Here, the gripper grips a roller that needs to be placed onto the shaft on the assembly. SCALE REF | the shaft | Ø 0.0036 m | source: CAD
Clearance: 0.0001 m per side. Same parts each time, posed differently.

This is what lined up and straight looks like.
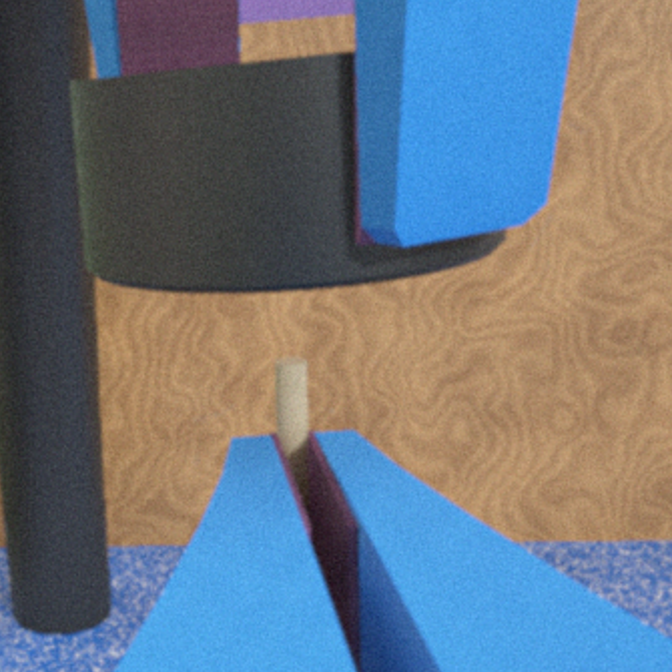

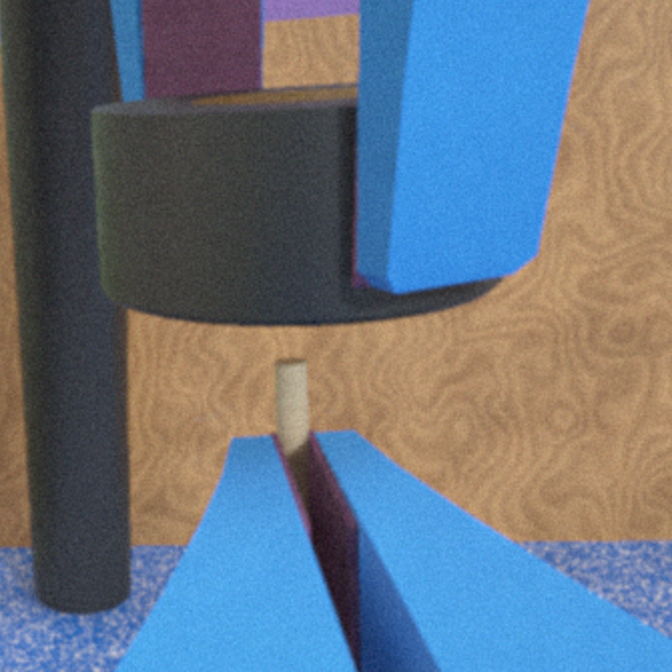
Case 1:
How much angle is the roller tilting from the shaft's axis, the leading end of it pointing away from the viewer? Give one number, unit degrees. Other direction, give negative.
1
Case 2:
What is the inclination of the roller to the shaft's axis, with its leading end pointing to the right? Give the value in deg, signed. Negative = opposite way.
-2
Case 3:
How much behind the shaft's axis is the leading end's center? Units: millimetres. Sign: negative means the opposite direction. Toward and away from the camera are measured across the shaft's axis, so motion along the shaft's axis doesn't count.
4
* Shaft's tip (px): [290, 361]

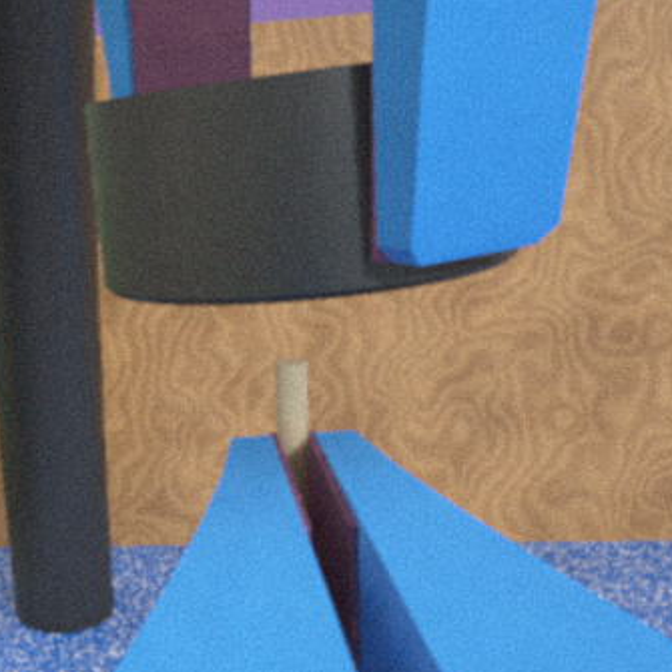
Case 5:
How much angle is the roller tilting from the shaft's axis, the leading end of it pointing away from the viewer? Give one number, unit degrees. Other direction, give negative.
-2
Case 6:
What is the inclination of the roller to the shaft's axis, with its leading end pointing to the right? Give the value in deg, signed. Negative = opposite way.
2
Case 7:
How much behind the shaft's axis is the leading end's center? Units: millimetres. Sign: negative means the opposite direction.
1
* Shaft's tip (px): [290, 361]

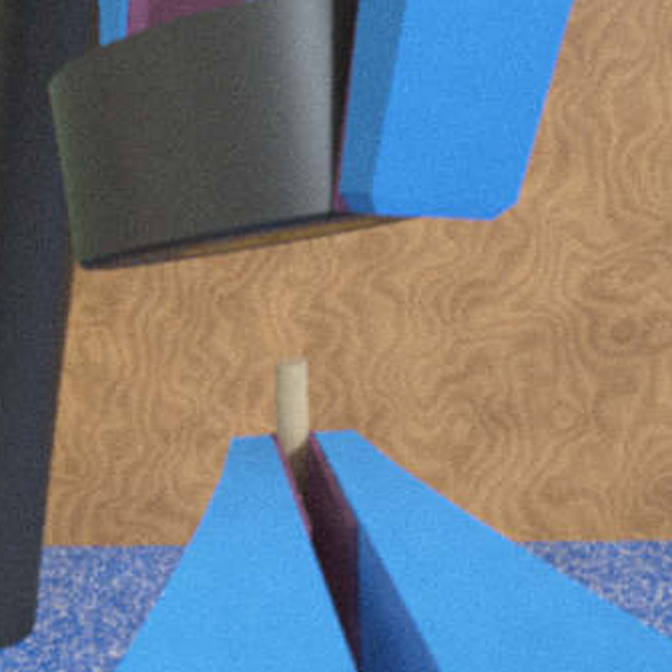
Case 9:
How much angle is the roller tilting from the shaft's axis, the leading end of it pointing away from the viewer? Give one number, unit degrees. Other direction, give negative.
-11
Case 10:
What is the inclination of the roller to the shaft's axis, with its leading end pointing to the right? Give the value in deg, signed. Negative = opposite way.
6
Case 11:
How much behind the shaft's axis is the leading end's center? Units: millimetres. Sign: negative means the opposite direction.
2
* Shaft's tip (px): [290, 361]

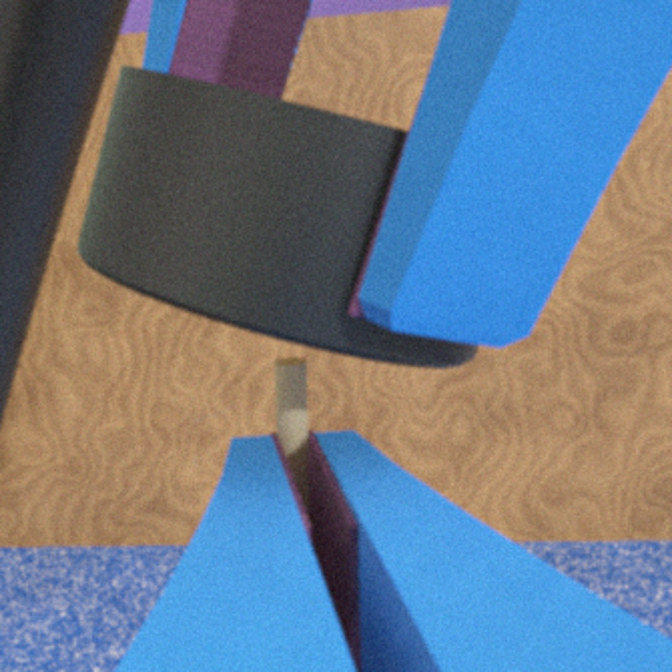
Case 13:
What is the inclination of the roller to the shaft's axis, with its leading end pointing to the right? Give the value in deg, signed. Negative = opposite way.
-19
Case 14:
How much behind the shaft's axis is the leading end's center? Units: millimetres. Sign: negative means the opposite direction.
-1
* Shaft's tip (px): [290, 361]

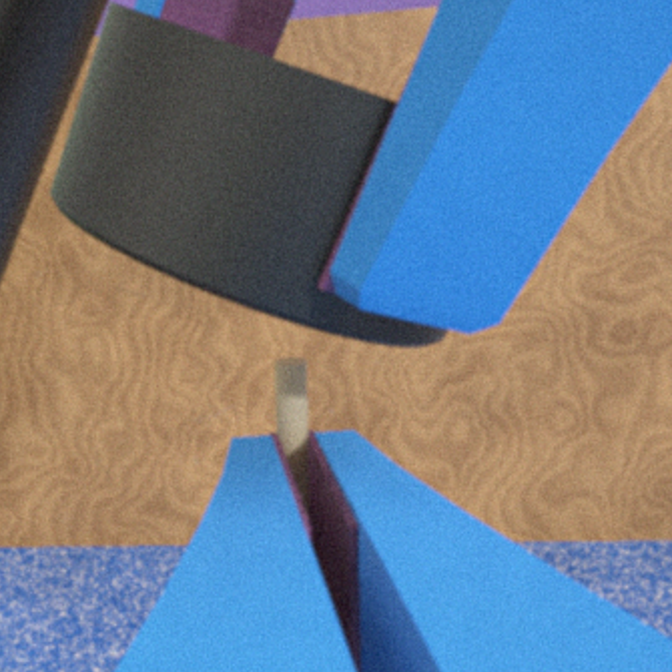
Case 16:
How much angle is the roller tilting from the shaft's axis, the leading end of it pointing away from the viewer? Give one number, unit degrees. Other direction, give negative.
0
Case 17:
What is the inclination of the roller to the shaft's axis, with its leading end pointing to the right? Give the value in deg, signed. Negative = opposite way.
-24
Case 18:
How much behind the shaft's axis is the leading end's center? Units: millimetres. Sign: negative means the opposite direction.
-4
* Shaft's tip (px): [290, 361]

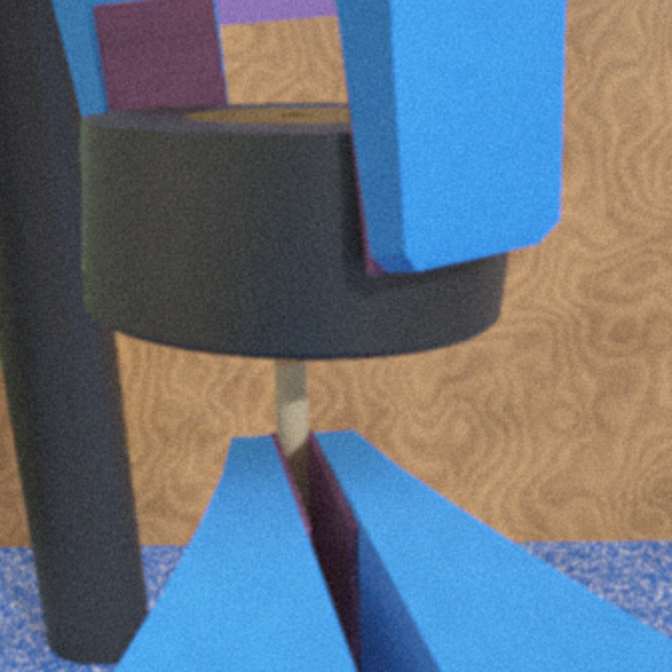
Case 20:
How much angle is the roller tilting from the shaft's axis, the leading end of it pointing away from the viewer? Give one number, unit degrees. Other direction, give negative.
1
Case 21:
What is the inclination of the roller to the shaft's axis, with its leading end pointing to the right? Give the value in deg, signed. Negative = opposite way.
-5
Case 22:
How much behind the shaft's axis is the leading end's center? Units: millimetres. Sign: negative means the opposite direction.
-2
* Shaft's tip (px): [290, 361]

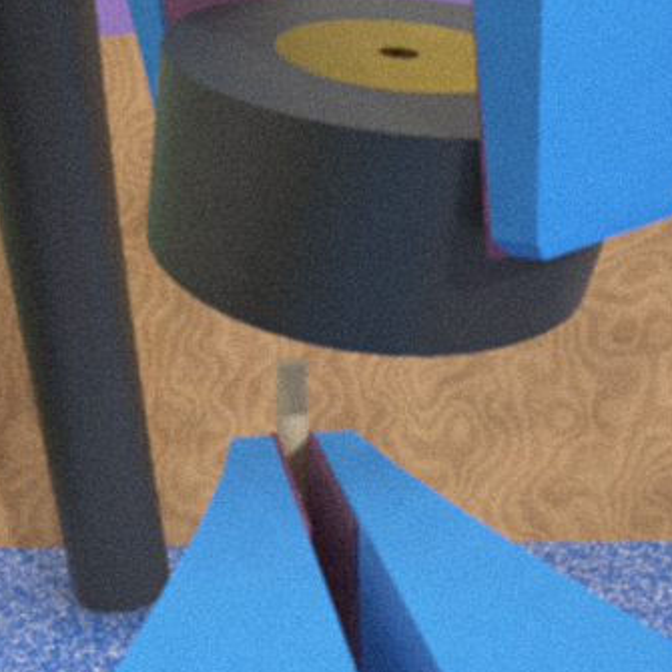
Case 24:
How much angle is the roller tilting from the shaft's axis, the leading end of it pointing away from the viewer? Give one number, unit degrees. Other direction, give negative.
16
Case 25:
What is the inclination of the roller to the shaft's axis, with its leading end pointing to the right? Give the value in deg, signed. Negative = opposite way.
-10
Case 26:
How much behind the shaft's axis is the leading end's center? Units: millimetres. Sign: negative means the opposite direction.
-4
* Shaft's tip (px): [290, 361]
